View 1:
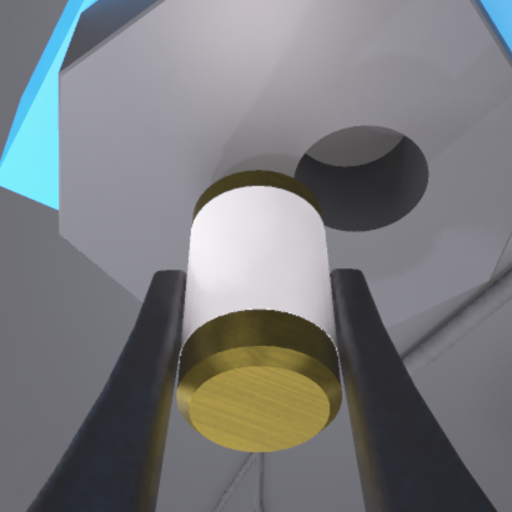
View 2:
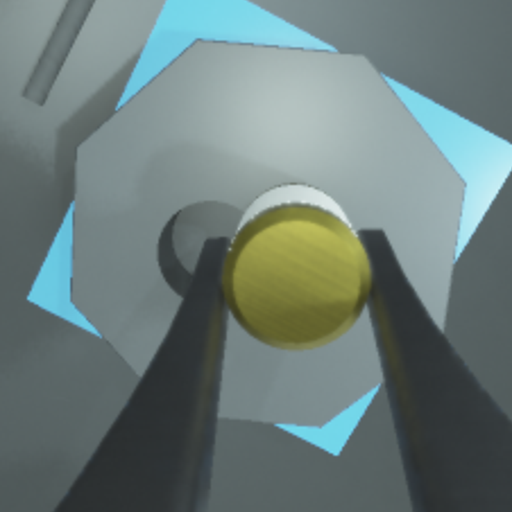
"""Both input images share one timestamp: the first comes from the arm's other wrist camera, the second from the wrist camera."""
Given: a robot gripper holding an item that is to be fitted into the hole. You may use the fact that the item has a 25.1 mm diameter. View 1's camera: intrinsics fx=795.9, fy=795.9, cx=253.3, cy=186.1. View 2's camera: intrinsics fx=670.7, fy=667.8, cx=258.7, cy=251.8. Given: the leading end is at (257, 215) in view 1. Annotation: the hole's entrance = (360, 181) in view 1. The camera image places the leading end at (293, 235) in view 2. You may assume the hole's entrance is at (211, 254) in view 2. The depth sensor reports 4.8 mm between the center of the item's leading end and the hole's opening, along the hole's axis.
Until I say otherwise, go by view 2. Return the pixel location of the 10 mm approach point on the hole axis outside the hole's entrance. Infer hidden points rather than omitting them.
(206, 263)

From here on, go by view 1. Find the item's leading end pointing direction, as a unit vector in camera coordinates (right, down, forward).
[0.00, -0.62, 0.78]

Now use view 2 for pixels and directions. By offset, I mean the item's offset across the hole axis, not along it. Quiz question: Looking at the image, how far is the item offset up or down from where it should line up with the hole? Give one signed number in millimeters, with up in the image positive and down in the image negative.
+5.6 mm

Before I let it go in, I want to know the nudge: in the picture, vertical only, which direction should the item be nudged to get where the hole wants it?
Down

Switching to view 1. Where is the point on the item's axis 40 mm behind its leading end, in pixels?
(259, 383)

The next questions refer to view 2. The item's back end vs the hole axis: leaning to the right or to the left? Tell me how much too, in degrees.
0°

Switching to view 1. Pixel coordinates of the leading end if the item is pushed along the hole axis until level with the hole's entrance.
(257, 199)

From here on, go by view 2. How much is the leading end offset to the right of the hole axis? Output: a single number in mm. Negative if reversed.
19.9

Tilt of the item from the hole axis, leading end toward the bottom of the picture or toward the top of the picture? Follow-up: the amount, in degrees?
0°

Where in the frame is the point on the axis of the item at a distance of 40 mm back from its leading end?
(295, 276)

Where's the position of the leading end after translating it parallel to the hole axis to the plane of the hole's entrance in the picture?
(293, 232)

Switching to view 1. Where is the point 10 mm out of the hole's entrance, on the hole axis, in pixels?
(366, 214)

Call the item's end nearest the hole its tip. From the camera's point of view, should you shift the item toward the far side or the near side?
The near side

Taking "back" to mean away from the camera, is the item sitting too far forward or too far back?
too far back
